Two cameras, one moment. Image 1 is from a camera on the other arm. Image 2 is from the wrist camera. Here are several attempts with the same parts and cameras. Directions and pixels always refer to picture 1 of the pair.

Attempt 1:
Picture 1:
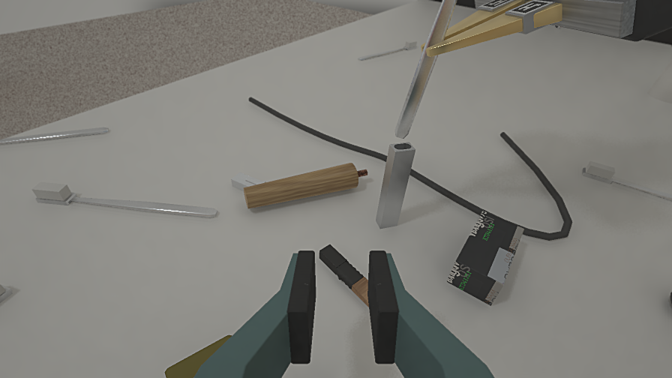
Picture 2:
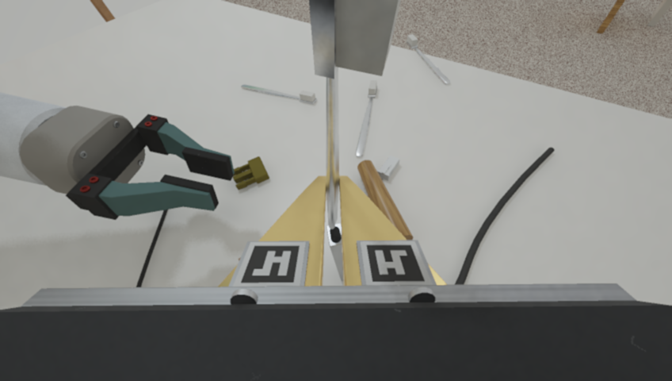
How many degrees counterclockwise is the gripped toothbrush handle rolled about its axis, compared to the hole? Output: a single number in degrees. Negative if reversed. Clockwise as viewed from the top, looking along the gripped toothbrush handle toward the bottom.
-26
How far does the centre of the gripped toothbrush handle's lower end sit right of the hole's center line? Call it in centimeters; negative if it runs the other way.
-0.32
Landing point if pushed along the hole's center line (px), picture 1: (397, 147)
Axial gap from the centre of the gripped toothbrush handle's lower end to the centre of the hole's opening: 0.76 cm

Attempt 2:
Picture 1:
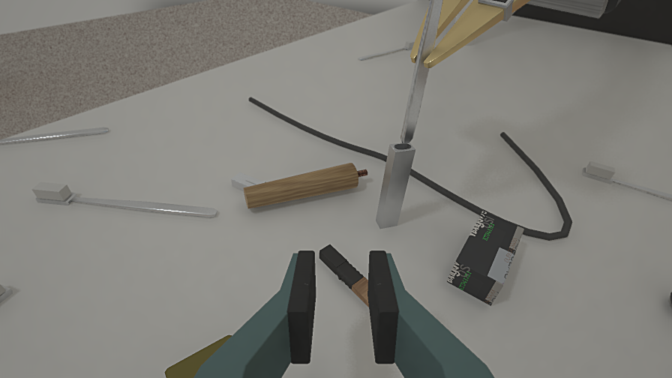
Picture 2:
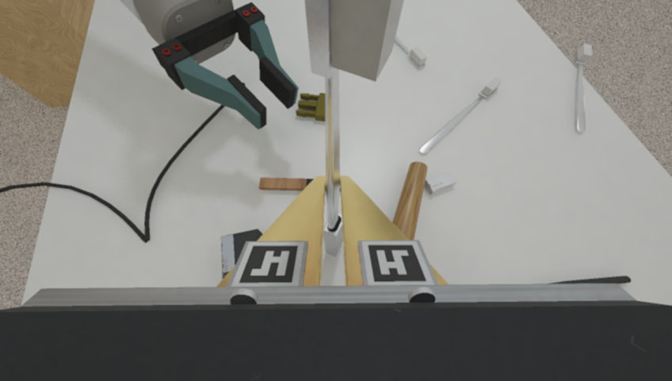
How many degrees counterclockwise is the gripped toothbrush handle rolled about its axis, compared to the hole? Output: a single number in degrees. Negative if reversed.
1
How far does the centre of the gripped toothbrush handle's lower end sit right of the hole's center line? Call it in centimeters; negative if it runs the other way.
0.15
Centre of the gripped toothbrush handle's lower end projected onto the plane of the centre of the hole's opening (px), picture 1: (404, 146)
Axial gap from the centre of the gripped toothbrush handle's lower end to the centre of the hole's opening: 0.32 cm
